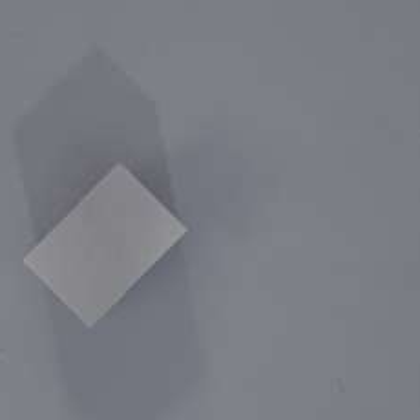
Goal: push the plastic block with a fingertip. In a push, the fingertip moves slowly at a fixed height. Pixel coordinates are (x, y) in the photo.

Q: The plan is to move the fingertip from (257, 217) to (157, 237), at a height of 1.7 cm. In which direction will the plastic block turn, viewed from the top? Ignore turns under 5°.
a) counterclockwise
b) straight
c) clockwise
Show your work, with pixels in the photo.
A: In the photo, it goes mostly left.
The center of mass is at (107, 246).
The push's line passes through the center of mass.
Pushing left, through the center of mass, slides it with almost no turn.
Answer: b
